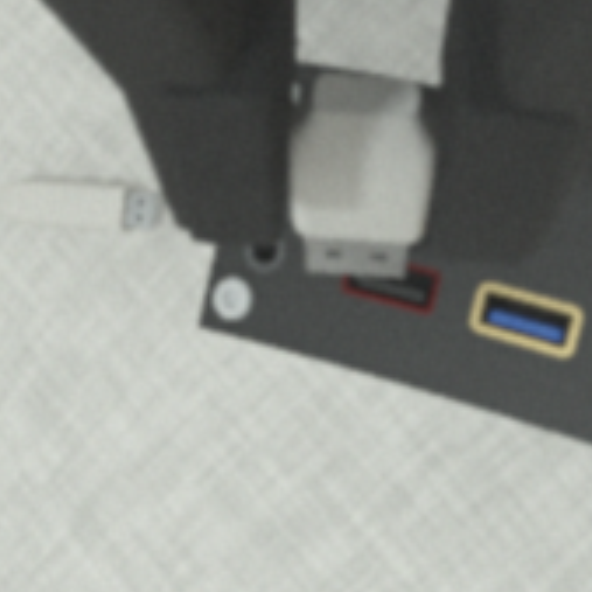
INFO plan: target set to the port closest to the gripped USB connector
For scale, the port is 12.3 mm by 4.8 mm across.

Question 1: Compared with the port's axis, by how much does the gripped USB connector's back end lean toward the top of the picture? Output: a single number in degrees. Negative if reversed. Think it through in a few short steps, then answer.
Leading end at (356, 258)
30 mm back along its center line: (363, 135)
If it were straight, that would be at (240, 239)
The difference has a component of 121.7 px toward the top of the picture
At about 9.5 px/mm, that's 121.7 / 9.5 = 12.8 mm
Its back end leans asin(12.8 / 30) = 25° that way, so its leading end points toward the bottom of the picture
Answer: 25
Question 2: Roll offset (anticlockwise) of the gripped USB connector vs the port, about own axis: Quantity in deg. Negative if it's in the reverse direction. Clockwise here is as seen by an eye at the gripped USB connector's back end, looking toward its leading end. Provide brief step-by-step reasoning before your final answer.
Across its leading end, its midline runs from (307, 255) to (404, 262)
Matched to the port, that would run from (309, 244) to (402, 273)
So it's rolled about 15° anticlockwise
Answer: 15
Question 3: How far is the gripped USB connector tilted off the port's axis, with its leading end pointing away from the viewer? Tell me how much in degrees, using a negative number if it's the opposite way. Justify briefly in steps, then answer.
Leading end at (356, 258)
30 mm back along its center line: (363, 135)
If it were straight, that would be at (240, 239)
The difference has a component of 85.2 px toward the viewer
At about 8.83 px/mm, that's 85.2 / 8.83 = 9.6 mm
Its back end leans asin(9.6 / 30) = 19° that way, so its leading end points away from the viewer
Answer: 19
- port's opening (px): (390, 281)
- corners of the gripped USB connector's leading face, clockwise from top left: (308, 239), (405, 246), (403, 278), (306, 271)
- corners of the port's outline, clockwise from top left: (353, 254), (437, 275), (428, 310), (344, 287)
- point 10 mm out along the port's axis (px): (360, 277)
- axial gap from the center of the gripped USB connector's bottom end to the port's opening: 12.6 mm
